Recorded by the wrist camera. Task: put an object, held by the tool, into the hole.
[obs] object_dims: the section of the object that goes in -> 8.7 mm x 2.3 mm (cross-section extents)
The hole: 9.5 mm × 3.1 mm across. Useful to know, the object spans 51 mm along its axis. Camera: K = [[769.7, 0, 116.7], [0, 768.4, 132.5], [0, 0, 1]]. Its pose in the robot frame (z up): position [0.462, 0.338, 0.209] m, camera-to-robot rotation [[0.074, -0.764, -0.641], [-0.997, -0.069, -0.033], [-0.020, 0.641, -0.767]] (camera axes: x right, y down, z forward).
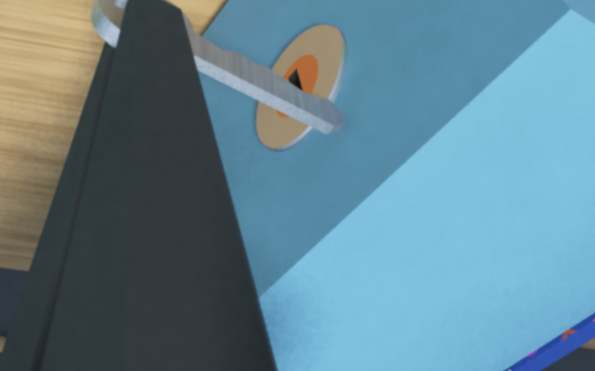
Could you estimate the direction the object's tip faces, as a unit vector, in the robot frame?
[-0.39, -0.92, 0.08]

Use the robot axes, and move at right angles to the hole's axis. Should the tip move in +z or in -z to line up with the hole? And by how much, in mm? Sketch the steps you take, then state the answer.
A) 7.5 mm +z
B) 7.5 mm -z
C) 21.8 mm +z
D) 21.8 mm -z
Move down in the image ≈ -2.6 mm, along [-0.81, 0.37, 0.46]
Move away from the camera ≈ 23.1 mm, along [-0.42, 0.19, -0.89]
z: -2.6 × 0.46 + 23.1 × -0.89 = -21.8 mm
=> D

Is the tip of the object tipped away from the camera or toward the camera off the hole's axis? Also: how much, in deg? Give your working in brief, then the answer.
If it were straight, the object would be seen about 58° from end-on
It's seen about 63° from end-on
Its rear end leans 63 - 58 = 5° away from the camera, so its tip points toward the camera
=> Toward, 5°

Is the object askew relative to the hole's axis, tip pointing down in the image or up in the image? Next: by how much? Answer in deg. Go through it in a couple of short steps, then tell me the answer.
Tip at (340, 122)
30 mm back along its center line: (202, 52)
If it were straight, that would be at (205, 56)
The difference has a component of 2.2 px up in the image
At about 5.7 px/mm, that's 2.2 / 5.7 = 0.4 mm
Its rear end leans asin(0.4 / 30) = 1° that way, so its tip points down in the image
=> Down, 1°

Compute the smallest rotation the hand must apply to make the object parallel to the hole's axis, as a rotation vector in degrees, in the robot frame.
[4, -2, -1]

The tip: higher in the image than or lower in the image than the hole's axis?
Lower

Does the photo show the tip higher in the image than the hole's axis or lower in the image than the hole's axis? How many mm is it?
Lower, 2.6 mm

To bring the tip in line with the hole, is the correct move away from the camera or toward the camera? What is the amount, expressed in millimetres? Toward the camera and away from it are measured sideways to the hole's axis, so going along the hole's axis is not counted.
Away, 23.1 mm

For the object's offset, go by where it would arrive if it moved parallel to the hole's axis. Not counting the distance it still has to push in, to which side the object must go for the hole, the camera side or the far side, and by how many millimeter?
To the far side, 23.1 mm.
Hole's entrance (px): (296, 85)
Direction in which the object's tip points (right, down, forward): [0.88, 0.41, 0.22]

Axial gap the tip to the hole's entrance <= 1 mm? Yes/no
Yes
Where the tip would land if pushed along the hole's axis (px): (341, 123)
